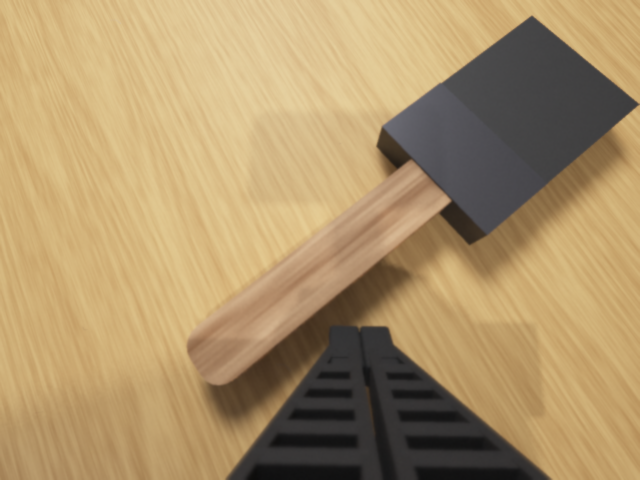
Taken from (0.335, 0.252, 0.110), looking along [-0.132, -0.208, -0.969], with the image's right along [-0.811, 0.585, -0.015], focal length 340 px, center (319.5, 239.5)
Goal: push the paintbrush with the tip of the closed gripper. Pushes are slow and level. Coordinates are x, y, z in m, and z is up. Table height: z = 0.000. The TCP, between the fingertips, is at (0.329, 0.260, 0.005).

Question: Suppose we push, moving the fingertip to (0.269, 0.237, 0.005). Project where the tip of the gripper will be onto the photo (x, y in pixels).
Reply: (460, 170)

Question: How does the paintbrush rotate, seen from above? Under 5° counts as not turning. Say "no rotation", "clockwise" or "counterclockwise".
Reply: no rotation
